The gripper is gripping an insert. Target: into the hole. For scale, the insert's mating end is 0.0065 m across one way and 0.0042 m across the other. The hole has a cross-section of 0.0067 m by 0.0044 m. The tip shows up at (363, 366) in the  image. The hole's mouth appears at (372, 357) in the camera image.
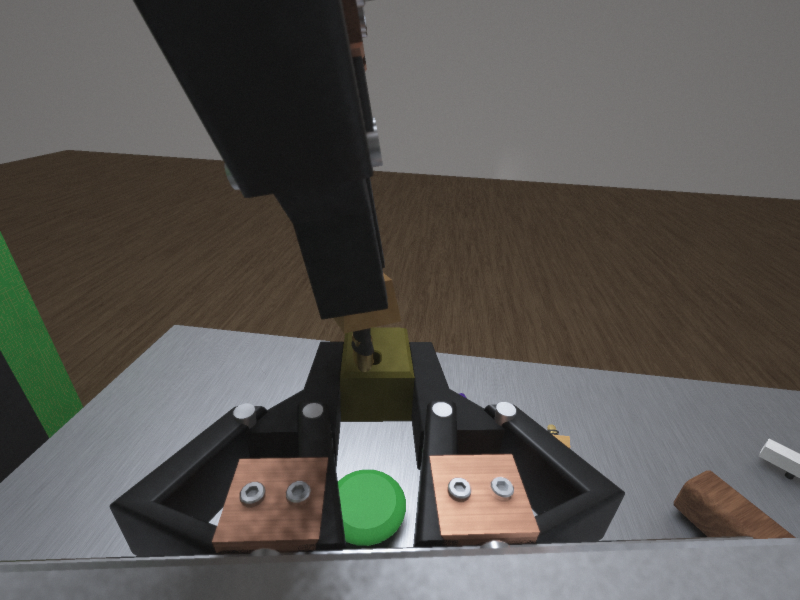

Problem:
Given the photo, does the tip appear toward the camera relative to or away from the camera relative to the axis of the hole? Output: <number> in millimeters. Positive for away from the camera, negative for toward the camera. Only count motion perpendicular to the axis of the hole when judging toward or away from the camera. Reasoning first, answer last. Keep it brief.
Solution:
Tip at (363, 366), hole at (372, 357)
Gap along the axis ≈ 2.6 mm
Pushed straight in, it lands at (363, 375)
Its miss has a component of 18.1 px toward the camera
Scale that way ≈ 2.22 px/mm
Offset = 18.1 / 2.22 = 8.2 mm
=> -8.2

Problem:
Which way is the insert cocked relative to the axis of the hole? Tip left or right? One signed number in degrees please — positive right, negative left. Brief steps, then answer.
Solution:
Tip at (363, 366)
10 mm back along its center line: (361, 331)
If it were straight, that would be at (363, 332)
The difference has a component of 2.3 px left
At about 4.13 px/mm, that's 2.3 / 4.13 = 0.6 mm
Its rear end leans asin(0.6 / 10) = 3° that way, so its tip points right
=> +3

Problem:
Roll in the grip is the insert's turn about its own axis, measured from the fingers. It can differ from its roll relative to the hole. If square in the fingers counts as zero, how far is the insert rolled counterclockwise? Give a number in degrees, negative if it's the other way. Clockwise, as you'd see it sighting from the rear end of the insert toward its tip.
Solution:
+21

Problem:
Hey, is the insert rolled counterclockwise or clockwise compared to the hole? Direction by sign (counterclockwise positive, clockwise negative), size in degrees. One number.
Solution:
+20

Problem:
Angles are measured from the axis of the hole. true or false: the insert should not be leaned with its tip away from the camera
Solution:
false
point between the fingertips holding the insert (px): (356, 284)
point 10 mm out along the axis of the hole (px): (373, 325)
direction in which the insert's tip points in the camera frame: [0.01, 0.92, 0.40]
